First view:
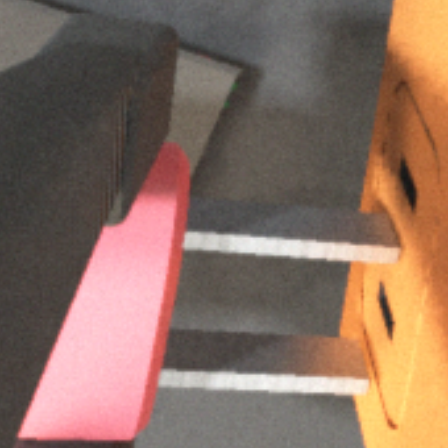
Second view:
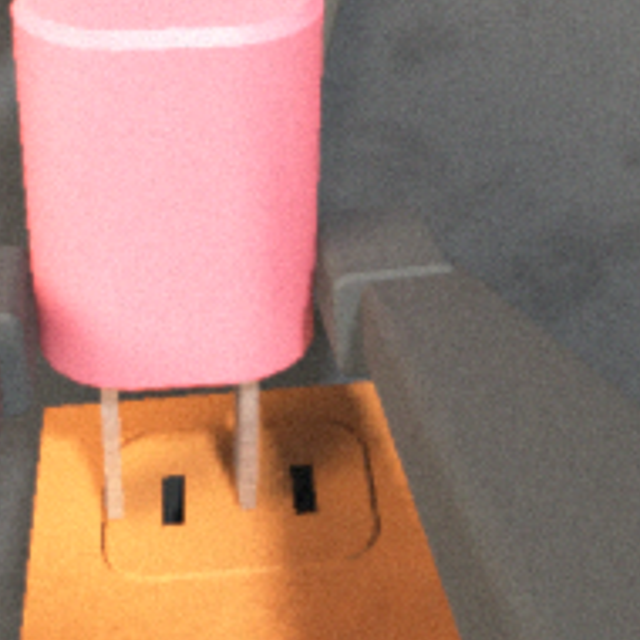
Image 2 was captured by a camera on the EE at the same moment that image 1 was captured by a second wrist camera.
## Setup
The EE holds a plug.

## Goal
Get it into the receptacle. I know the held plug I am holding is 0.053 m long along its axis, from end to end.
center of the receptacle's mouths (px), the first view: (396,247)
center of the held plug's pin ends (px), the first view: (380,302)
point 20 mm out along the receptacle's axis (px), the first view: (164,243)
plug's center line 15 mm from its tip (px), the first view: (211,292)
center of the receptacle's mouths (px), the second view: (238,494)
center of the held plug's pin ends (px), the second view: (180,494)
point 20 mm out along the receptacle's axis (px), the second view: (224,328)
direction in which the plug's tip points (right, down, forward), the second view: [-0.02, 0.86, 0.51]
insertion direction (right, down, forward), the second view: [0.05, 0.86, 0.51]
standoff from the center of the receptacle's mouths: 0.6 mm
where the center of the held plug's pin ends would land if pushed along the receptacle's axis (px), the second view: (180,499)
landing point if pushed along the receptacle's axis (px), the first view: (387,302)
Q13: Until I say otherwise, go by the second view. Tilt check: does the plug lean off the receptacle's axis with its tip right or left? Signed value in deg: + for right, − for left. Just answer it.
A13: -3.8
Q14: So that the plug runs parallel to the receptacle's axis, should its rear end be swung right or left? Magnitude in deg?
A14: left, 3.8°
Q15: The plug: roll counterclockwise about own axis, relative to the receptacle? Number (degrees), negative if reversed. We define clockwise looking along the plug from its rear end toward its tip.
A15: 3.1
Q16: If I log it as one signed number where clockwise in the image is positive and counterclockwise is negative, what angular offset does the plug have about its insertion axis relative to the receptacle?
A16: -3.1°
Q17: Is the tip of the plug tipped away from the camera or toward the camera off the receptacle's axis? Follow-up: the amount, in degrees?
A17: 0.0°
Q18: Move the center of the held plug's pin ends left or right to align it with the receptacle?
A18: right
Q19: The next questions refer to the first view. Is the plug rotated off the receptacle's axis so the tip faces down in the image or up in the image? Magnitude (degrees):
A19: down, 3.3°
